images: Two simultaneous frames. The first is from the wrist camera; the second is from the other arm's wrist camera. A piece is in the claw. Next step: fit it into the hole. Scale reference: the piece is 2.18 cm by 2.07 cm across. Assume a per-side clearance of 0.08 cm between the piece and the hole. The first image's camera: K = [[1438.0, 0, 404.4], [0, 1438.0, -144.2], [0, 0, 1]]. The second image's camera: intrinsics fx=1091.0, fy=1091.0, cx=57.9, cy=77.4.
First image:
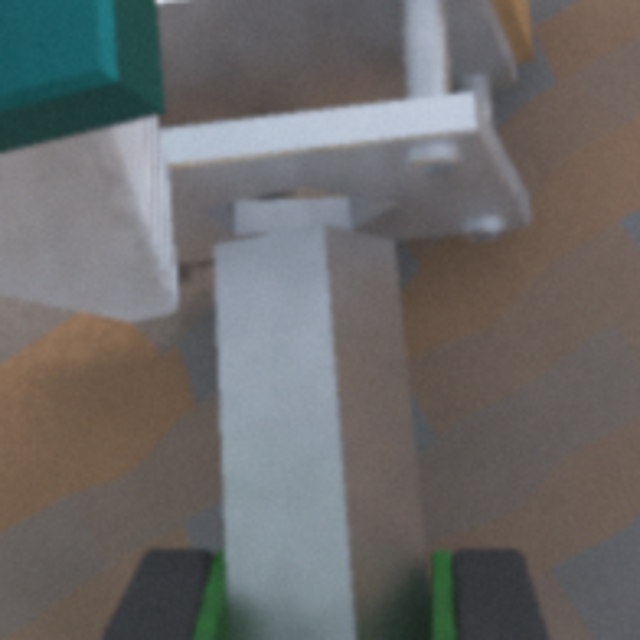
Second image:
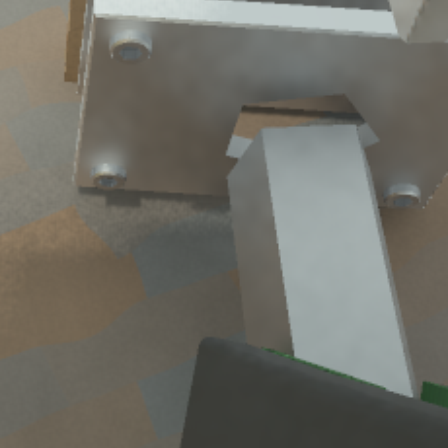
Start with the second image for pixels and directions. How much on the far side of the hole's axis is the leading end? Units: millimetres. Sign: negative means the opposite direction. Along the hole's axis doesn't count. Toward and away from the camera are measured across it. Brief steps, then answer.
The second image: leading end at (301, 161), hole at (299, 135)
The first image: leading end at (298, 252), hole at (297, 213)
Let g be the gap along the axis, d the offset away from the second image's camera, and s the offset to the right in the second image
s ≈ -0.1 mm
In the second image it looks 3.9 mm out along the axis: 0.85 g + 0.53 d = 3.9
In the first image it looks 0.0 mm across the axis (right is positive): 0.51 d + 0.86 s = 0.0
Solving: g = 4.5 mm, d = 0.2 mm
Answer: +0.2
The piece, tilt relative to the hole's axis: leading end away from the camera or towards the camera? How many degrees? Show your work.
Leading end at (301, 161)
30 mm back along its center line: (333, 349)
If it were straight, that would be at (318, 353)
The difference has a component of 2.5 px towards the camera
At about 2.76 px/mm, that's 2.5 / 2.76 = 0.9 mm
Its tail end leans asin(0.9 / 30) = 2° that way, so its leading end points away from the camera
Answer: Away, 2°
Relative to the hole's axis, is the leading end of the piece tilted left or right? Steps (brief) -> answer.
Leading end at (301, 161)
30 mm back along its center line: (333, 349)
If it were straight, that would be at (318, 353)
The difference has a component of 14.7 px right
At about 7.64 px/mm, that's 14.7 / 7.64 = 1.9 mm
Its tail end leans asin(1.9 / 30) = 4° that way, so its leading end points left
Answer: Left
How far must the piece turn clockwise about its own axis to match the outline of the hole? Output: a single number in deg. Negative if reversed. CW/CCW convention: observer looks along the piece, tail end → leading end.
-11
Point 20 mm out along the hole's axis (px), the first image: (302, 389)
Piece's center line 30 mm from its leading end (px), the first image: (317, 528)
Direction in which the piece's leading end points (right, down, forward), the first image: [-0.10, -0.86, 0.50]
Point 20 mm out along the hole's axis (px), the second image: (310, 254)
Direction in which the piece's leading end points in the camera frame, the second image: [-0.01, -0.79, 0.61]
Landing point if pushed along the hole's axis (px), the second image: (298, 136)
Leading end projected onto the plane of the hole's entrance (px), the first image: (297, 214)
